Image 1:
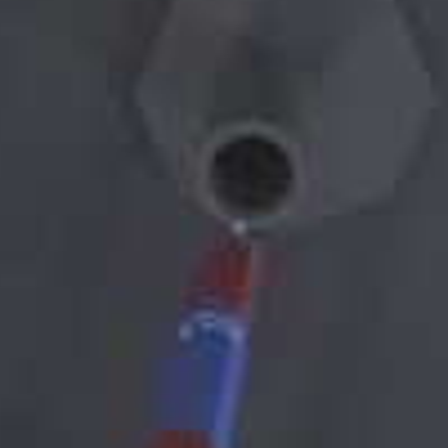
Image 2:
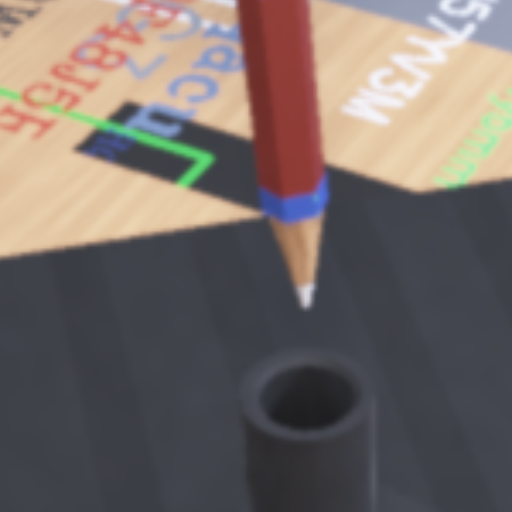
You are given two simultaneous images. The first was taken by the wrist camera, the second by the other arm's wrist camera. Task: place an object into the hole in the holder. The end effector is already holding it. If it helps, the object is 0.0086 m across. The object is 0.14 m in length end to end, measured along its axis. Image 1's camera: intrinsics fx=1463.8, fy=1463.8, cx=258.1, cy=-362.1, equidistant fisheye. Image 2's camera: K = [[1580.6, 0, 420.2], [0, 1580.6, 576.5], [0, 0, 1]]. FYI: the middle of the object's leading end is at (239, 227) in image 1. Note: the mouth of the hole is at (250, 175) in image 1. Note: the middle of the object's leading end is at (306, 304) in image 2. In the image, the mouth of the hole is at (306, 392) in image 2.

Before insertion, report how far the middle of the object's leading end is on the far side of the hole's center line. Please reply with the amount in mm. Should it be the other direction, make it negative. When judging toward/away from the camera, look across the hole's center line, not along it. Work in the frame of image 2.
-2.9
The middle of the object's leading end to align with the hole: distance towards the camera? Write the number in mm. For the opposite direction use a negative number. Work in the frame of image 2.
-2.9
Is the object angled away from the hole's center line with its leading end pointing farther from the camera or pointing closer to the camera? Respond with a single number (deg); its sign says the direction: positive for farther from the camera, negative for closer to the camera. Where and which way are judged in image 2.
-2
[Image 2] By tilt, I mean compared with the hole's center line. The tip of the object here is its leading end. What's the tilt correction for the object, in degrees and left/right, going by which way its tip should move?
3° left
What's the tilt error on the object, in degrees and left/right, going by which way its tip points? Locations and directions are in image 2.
3° right
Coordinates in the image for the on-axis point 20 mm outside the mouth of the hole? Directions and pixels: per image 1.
(246, 213)
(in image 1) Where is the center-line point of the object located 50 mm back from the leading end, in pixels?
(212, 338)
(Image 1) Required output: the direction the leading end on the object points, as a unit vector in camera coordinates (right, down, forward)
[0.05, 0.11, 0.99]
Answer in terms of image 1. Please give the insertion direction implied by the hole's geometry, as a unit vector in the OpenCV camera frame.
[0.03, 0.05, 1.00]
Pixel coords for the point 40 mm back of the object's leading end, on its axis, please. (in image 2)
(275, 29)
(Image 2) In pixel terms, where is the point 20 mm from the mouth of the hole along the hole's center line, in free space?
(302, 284)
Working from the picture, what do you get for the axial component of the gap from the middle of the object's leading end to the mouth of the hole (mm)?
18.8 mm
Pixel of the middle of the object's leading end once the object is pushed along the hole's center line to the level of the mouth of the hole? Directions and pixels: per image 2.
(310, 406)
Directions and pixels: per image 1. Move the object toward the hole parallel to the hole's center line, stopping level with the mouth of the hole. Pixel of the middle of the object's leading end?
(244, 190)
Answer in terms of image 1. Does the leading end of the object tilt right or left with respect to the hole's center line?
Right
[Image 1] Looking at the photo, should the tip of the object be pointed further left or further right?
It should be pointed further left.
